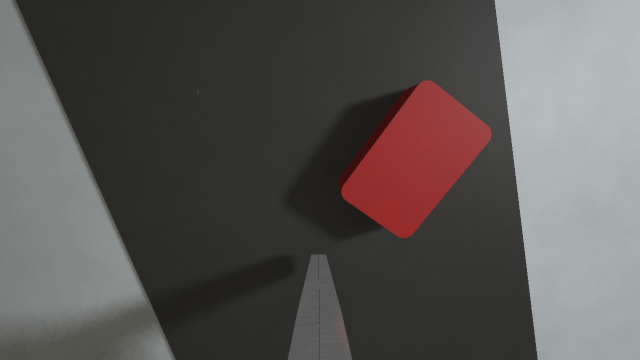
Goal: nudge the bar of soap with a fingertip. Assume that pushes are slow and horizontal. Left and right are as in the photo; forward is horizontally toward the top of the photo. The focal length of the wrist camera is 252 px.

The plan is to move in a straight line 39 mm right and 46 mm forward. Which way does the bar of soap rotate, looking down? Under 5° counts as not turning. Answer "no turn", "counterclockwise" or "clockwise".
no turn

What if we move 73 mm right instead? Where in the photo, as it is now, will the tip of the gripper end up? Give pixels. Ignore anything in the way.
(429, 262)

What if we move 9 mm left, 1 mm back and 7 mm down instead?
(305, 259)

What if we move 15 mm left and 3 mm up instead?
(296, 265)
